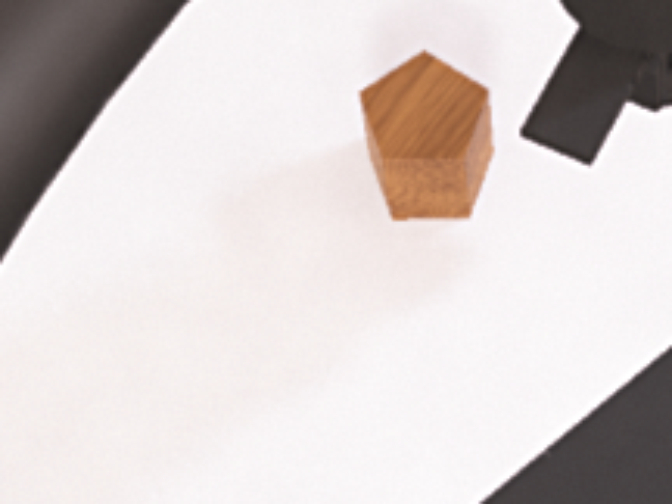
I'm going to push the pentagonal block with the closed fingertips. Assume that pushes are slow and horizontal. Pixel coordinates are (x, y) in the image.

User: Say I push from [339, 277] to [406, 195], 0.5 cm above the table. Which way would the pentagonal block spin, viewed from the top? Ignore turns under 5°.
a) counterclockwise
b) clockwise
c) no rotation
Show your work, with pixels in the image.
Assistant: In the image, it goes mostly up.
The center of mass is at [427, 141]. Projected to the push's height, it's at [430, 164].
The push's line passes through the center of mass.
Pushing up, through the center of mass, slides it with almost no turn.
Answer: c
